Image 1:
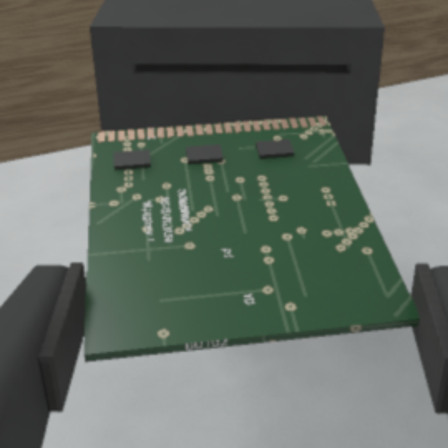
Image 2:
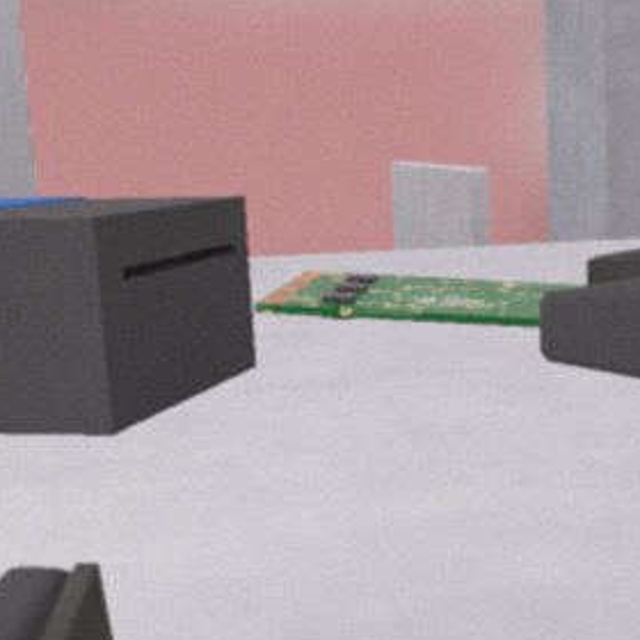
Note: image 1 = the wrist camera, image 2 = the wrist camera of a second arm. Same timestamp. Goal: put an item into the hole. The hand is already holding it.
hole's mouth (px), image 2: [185, 259]
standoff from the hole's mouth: 20.6 mm
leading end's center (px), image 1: [211, 127]
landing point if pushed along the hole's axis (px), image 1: [215, 88]
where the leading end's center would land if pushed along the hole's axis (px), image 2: [173, 290]
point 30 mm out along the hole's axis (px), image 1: [239, 126]
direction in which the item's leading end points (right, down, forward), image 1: [-0.15, -0.58, 0.80]
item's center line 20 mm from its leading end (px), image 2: [396, 295]
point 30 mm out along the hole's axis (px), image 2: [343, 258]
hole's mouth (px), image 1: [241, 68]

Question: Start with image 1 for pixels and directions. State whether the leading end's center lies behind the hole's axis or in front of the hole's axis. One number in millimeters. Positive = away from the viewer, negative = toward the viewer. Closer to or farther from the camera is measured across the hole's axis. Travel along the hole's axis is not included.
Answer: 5.3

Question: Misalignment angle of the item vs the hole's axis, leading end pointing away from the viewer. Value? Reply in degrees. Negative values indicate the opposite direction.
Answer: -4

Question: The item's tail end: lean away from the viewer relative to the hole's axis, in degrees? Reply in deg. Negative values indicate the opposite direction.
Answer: 4
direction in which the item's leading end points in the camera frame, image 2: [-1.00, -0.05, 0.01]
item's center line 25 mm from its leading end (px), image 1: [226, 195]
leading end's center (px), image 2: [282, 289]
